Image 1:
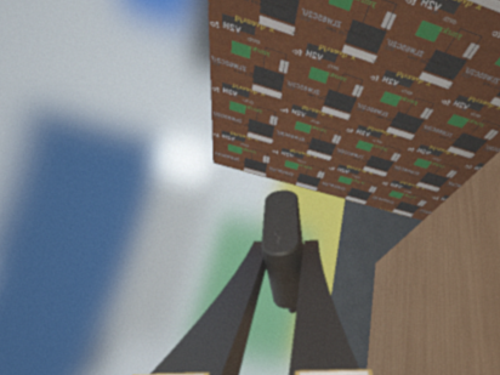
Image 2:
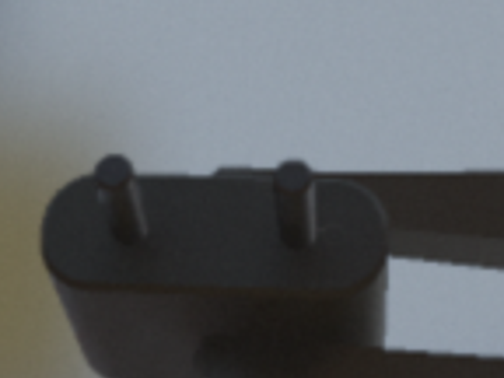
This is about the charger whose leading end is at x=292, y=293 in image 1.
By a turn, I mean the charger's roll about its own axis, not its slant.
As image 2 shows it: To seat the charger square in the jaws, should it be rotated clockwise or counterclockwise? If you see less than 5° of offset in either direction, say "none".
none
